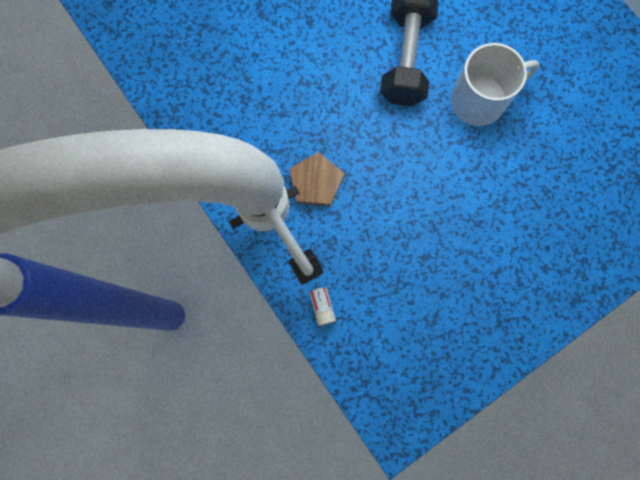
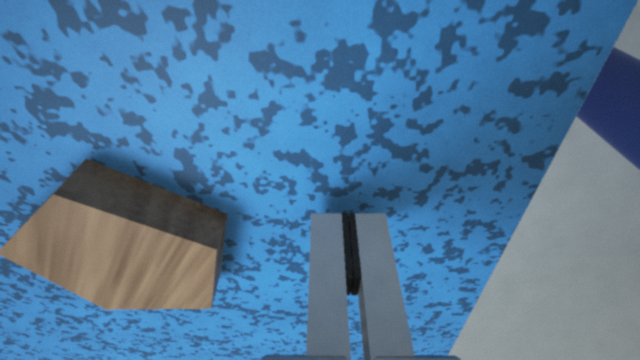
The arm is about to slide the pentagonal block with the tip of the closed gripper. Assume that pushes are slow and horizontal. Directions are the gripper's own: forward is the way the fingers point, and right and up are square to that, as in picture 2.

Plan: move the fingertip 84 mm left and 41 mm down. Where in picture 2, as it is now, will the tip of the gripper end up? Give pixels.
[165, 277]

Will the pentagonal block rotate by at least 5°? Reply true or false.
true

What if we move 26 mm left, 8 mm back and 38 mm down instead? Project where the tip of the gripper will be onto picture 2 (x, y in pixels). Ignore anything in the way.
[285, 290]
